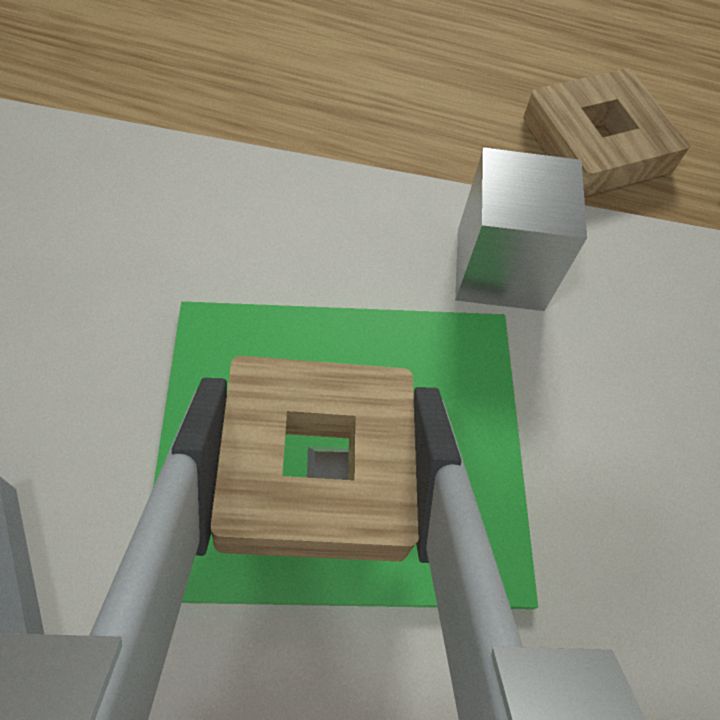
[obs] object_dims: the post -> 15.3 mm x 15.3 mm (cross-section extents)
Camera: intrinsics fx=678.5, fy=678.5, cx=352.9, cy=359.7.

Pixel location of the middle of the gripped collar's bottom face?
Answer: [315, 466]

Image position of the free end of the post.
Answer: [337, 473]

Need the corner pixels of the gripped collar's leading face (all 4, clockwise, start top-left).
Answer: [233, 380], [402, 393], [407, 562], [212, 553]

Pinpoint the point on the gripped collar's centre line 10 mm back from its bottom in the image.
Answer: [318, 450]

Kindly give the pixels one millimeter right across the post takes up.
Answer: 3.9

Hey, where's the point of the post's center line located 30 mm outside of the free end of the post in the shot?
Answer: [342, 428]

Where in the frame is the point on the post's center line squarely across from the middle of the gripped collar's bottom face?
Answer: [337, 466]

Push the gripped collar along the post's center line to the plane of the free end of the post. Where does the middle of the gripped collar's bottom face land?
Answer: [315, 472]

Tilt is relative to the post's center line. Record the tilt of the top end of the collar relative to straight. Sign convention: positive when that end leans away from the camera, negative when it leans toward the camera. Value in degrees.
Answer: 4°

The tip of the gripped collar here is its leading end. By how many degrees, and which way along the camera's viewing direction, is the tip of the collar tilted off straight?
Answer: 4° toward the camera

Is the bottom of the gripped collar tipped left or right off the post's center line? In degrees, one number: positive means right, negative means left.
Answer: -4

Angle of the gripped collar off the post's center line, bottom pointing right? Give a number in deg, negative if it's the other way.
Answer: -4

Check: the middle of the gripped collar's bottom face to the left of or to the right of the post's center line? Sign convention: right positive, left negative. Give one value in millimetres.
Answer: -5

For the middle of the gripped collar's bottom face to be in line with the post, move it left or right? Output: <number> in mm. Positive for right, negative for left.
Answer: 5

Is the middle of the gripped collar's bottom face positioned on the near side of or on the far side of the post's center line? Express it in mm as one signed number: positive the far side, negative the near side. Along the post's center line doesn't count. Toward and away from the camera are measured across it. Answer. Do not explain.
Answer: 0
